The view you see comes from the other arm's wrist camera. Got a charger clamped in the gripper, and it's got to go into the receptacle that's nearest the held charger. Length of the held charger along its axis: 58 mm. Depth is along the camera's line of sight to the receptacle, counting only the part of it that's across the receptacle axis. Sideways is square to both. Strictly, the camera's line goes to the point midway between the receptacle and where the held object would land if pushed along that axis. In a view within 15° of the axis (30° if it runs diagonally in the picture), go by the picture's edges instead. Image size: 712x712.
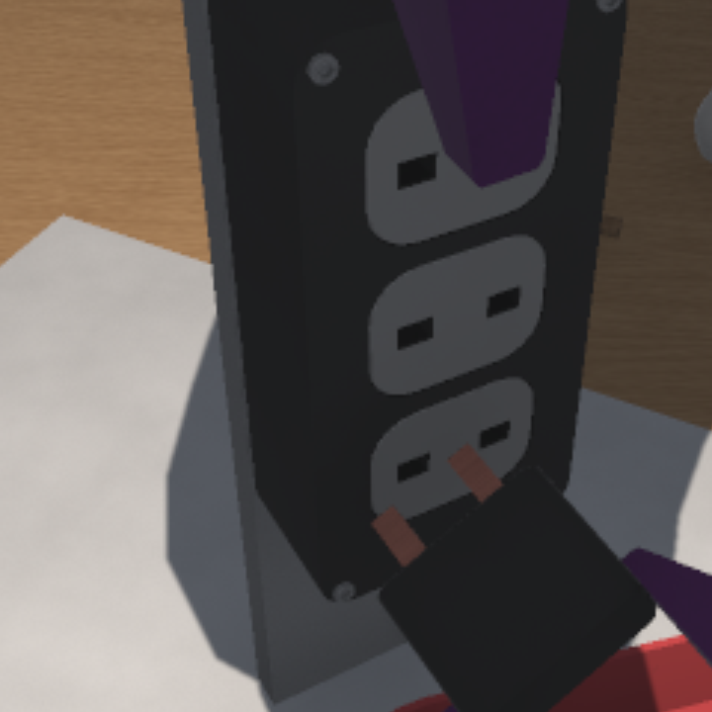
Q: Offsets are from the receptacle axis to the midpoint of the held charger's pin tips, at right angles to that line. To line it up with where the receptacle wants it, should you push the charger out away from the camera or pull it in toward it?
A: Push out
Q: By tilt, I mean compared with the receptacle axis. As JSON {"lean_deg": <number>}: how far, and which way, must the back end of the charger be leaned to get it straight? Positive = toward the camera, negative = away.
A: {"lean_deg": 2}
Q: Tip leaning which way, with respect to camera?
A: Toward the camera.
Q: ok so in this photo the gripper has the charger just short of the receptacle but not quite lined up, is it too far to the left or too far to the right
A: too far to the left
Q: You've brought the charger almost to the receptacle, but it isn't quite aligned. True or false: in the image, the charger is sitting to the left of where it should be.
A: True
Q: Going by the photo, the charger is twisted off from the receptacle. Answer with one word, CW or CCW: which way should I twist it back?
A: CW
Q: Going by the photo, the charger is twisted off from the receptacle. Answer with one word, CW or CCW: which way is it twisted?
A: CCW
